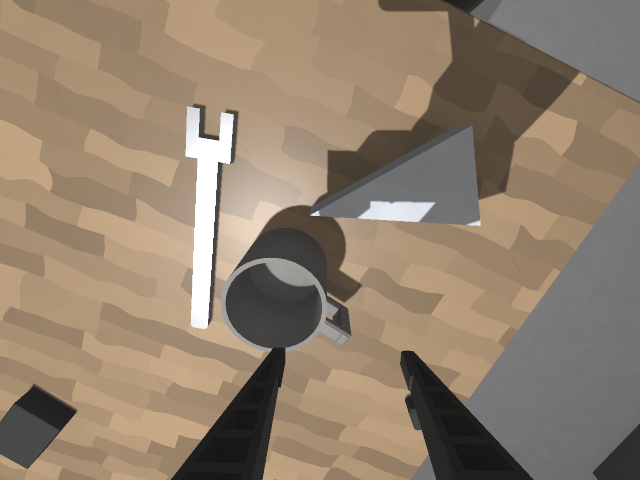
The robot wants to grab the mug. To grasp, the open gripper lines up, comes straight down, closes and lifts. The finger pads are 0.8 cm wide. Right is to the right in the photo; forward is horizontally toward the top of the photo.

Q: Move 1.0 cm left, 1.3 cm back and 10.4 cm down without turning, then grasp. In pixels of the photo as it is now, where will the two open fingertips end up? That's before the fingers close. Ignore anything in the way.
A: (289, 286) and (359, 287)

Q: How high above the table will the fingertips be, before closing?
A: 4.0 cm

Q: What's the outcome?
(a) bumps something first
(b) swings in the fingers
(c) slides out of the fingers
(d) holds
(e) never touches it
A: d
